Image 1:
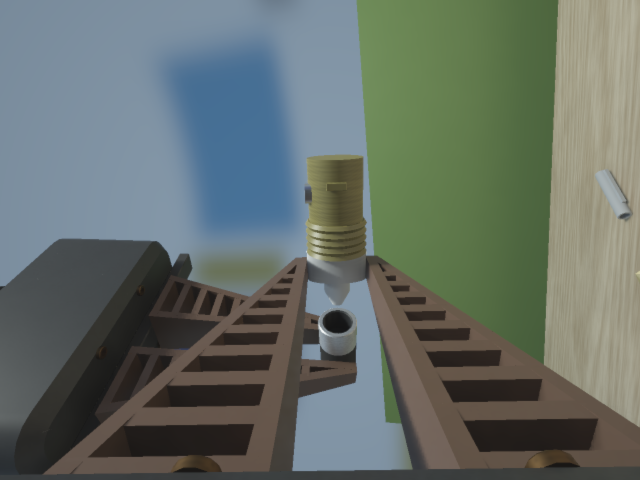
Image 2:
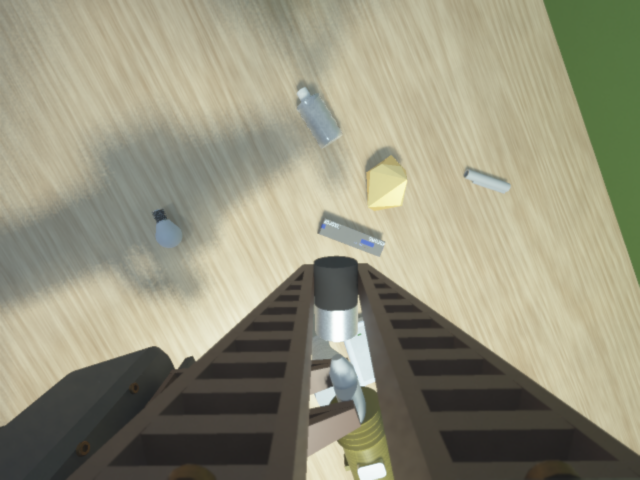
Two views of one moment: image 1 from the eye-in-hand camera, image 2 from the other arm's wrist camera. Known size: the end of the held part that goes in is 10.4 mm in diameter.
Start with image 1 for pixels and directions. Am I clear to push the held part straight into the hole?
Not yet. Swing the held part's back end 16° towards the camera, pivoting on its tip. Then guide it straight in.
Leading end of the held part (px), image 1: (337, 302)
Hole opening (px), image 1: (337, 321)
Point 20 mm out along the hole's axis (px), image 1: (337, 287)
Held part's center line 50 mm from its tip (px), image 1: (335, 180)
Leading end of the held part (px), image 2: (337, 357)
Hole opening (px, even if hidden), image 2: (336, 331)
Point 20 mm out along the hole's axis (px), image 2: (337, 376)
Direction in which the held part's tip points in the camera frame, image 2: [-0.30, -0.93, -0.21]
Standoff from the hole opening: 11.1 mm
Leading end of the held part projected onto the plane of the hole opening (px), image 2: (336, 331)
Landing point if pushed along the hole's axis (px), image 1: (337, 321)
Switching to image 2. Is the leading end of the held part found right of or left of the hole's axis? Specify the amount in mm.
Right, 0.1 mm
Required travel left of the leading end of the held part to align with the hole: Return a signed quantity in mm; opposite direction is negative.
0.1
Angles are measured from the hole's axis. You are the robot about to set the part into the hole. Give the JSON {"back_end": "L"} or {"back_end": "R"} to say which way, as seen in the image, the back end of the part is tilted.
{"back_end": "R"}
